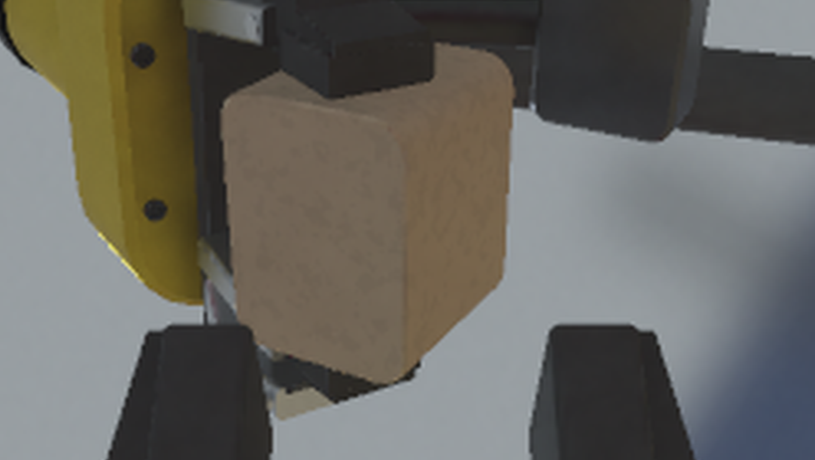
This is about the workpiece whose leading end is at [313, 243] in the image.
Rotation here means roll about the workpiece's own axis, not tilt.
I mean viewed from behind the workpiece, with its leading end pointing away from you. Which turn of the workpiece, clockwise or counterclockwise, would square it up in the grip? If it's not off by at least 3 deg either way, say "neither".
neither
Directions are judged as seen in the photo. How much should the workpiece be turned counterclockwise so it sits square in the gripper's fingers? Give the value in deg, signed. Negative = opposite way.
-2
